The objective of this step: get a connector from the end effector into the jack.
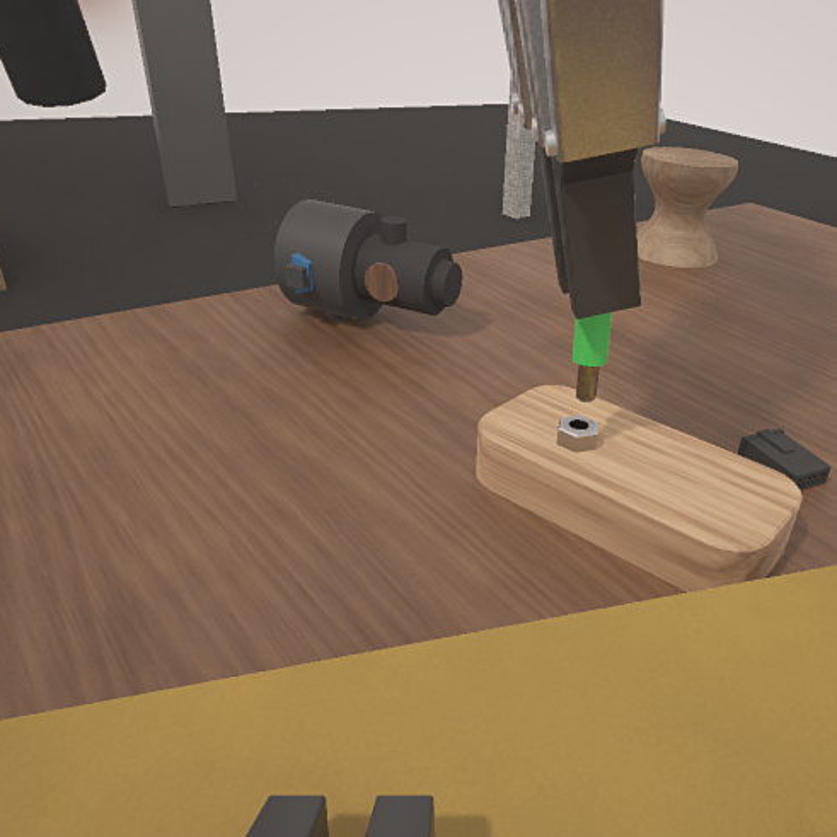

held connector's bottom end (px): [585, 399]
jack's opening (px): [578, 424]
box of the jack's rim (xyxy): [568, 419, 589, 430]
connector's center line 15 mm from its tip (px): [591, 345]
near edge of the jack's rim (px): [578, 429]
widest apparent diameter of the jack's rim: 21 px
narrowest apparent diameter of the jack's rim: 10 px
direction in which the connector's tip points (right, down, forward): [-0.06, 0.90, 0.44]
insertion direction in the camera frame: [-0.08, 0.84, 0.54]
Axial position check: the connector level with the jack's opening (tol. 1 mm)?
no
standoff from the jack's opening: 9.5 mm
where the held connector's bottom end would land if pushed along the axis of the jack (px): [581, 430]
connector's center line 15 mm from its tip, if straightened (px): [592, 348]
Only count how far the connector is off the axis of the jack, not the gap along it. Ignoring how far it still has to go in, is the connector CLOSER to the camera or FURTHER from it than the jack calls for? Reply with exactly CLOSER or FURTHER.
CLOSER
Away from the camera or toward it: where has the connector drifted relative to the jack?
Toward it
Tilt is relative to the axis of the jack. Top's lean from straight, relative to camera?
6.7° away from the camera.
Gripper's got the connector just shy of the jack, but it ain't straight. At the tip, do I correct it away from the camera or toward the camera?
Away
